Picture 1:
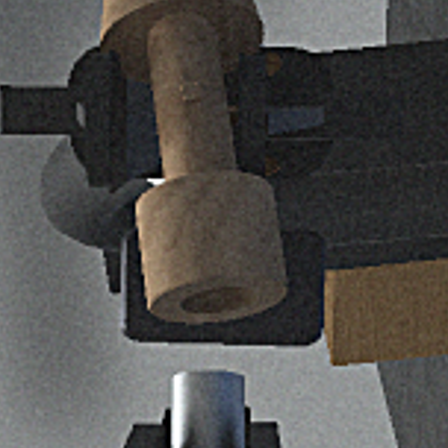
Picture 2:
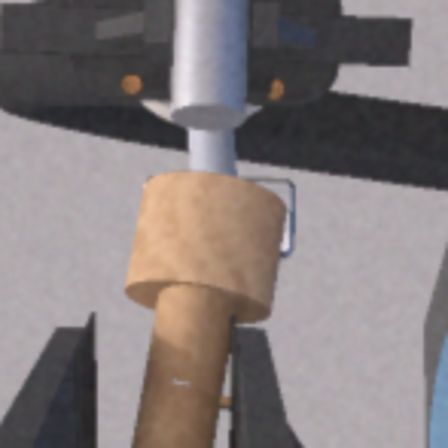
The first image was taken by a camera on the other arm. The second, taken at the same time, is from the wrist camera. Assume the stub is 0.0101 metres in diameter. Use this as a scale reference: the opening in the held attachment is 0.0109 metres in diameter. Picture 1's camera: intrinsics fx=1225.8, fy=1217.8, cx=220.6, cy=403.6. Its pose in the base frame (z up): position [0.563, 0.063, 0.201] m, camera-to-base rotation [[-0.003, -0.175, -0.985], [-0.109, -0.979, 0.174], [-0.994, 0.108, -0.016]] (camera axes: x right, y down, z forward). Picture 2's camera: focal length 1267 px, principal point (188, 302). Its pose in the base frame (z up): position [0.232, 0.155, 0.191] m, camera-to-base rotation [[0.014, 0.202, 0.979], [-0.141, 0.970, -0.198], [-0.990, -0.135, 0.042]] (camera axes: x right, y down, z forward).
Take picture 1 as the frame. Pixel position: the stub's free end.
(209, 378)
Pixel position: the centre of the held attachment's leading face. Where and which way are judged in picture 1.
(218, 300)
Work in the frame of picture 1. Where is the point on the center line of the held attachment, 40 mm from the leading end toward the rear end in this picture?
(182, 45)
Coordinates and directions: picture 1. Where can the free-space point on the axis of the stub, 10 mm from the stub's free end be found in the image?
(208, 309)
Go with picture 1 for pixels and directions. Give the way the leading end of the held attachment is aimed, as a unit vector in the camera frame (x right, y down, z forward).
[0.13, 0.96, -0.23]
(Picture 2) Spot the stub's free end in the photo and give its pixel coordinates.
(208, 117)
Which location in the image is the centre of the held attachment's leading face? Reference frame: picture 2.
(215, 198)
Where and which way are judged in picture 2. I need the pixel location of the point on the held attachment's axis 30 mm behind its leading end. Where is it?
(178, 411)
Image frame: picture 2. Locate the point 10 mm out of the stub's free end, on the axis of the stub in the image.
(205, 187)
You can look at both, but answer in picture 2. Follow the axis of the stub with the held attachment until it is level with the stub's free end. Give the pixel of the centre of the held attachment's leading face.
(218, 126)
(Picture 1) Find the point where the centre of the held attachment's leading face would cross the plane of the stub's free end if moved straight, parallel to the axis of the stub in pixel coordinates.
(218, 373)
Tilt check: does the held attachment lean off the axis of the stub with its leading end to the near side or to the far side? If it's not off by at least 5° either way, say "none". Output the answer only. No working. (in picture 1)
none
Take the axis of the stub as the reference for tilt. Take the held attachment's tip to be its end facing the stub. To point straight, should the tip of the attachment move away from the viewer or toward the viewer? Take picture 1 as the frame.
away
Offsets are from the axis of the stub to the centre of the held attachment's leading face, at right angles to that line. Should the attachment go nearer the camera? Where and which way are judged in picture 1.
No
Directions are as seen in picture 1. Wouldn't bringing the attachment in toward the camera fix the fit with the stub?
No
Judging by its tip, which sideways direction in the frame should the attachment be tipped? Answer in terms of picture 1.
Left
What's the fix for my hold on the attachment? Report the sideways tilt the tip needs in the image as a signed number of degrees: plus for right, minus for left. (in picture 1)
-7°
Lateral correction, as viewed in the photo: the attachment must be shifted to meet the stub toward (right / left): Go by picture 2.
Left
